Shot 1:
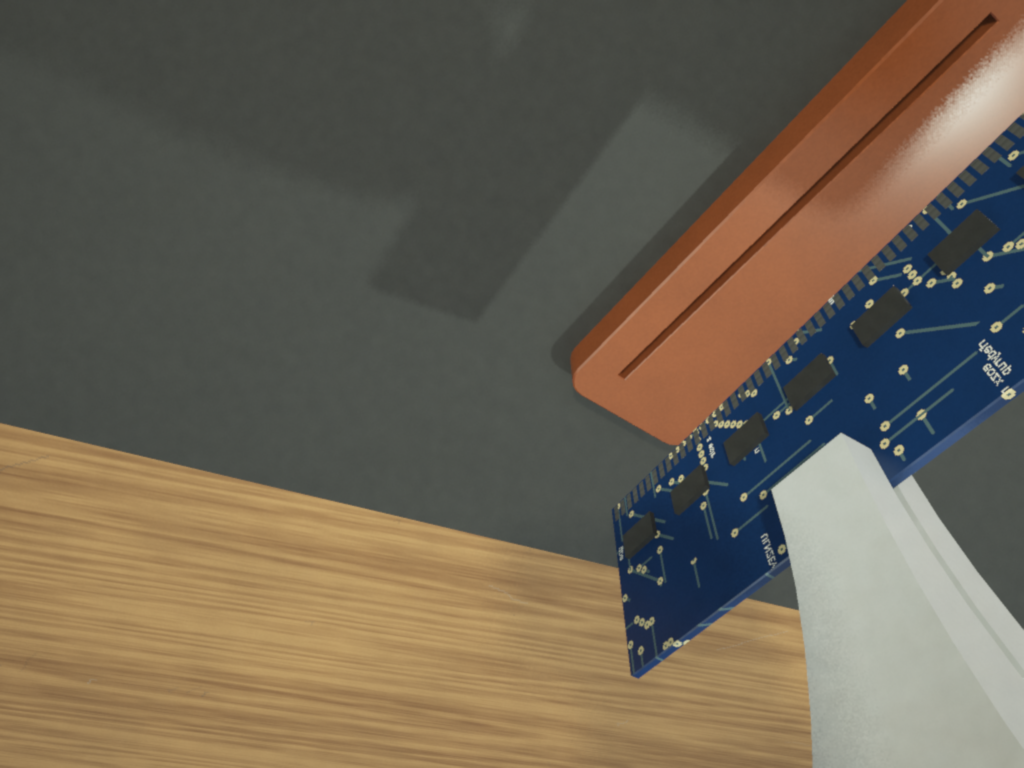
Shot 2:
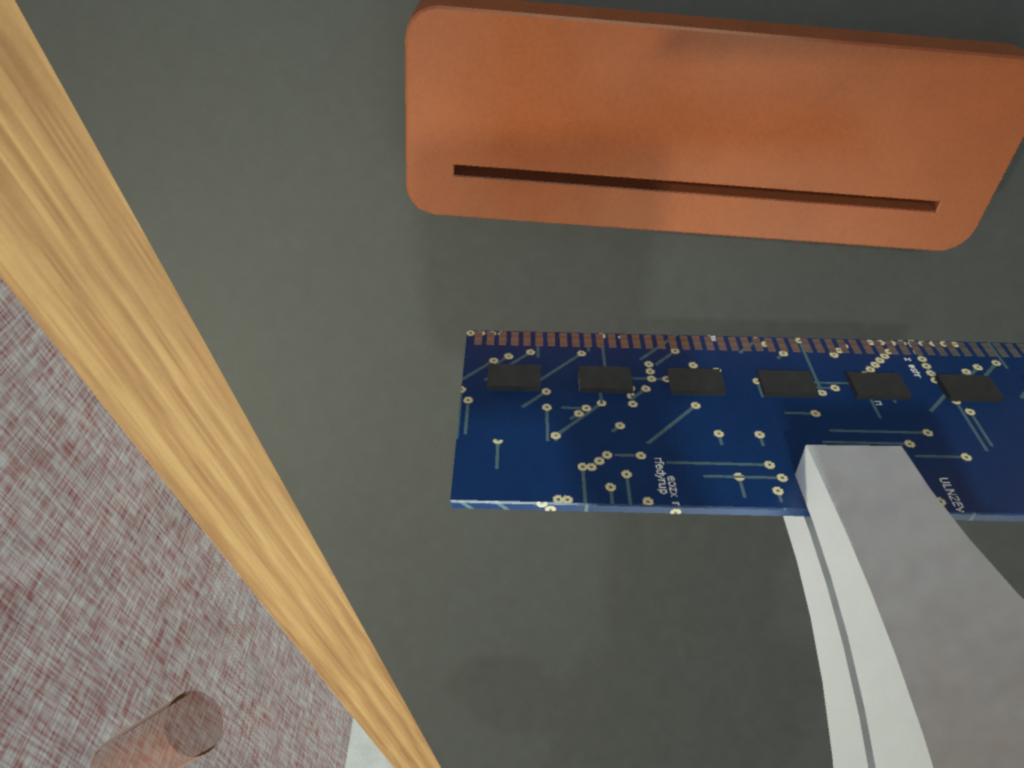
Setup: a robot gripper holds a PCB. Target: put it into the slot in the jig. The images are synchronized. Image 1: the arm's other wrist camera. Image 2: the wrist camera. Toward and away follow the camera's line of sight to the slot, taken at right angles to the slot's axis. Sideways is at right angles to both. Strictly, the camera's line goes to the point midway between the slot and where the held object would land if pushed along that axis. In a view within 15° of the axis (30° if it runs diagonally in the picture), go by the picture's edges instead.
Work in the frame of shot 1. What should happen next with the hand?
Tilt the PCB's tail end 2° away from the camera, pivoting on its leading end. Turn it 4° clockwise, as seen from its tail end. Shift the PCB 7 mm right and 6 mm away from the camera. Then guide it straight in.
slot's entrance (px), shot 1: [777, 226]
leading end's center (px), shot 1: [793, 338]
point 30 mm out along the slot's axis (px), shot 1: [823, 305]
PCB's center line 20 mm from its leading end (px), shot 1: [831, 415]
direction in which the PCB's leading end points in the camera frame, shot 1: [0.02, -0.61, 0.79]
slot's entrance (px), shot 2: [700, 188]
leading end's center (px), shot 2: [763, 340]
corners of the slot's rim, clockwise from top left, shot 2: [464, 165], [931, 201], [926, 211], [464, 176]
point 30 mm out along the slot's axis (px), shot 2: [734, 264]
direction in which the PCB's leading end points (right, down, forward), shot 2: [0.02, -0.66, 0.75]
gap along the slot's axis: 41 mm
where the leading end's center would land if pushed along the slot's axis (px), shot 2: [712, 224]
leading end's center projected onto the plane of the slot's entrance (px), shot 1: [736, 223]
